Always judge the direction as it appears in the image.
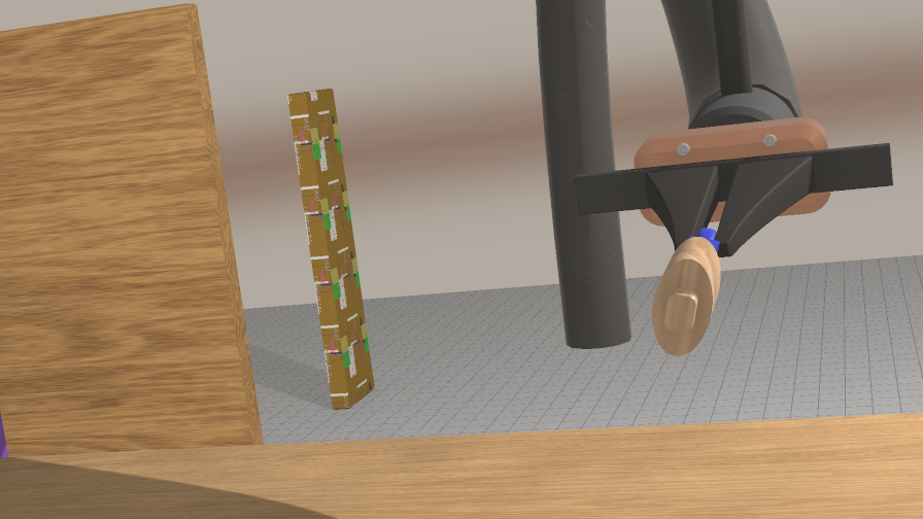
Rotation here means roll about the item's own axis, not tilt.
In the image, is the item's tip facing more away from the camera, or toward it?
Toward

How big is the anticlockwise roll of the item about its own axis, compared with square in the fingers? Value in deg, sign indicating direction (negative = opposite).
-15.6
